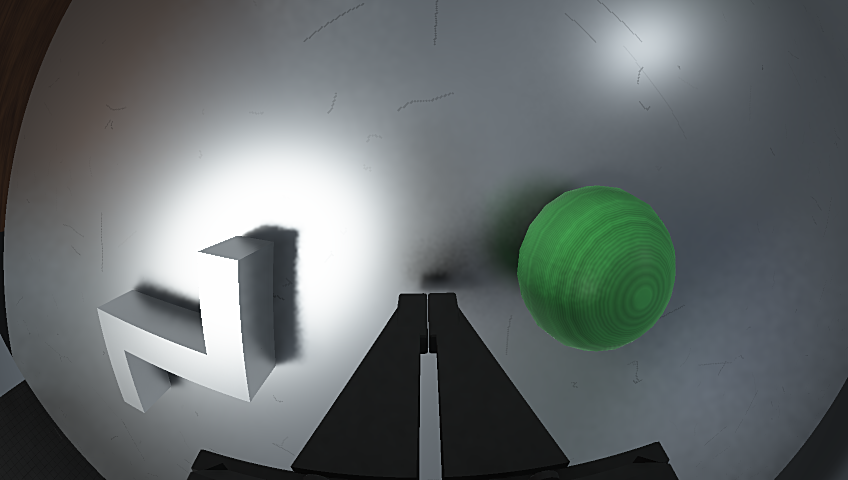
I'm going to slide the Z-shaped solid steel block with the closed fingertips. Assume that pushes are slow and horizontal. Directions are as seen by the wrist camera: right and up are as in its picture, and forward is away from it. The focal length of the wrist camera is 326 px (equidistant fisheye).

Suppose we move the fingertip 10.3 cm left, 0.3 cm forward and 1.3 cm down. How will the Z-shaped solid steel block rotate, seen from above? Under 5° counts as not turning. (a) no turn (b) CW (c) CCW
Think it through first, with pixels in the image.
The push goes from (427, 301) to (192, 319).
In the image, it goes mostly left.
The center of mass is at (177, 338).
The push's line passes above the center of mass.
Pushing left, above the center of mass, turns it counterclockwise.
Answer: c

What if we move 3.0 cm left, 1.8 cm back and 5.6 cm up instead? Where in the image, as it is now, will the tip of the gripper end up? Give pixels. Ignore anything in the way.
(332, 128)

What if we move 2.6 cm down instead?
(427, 368)
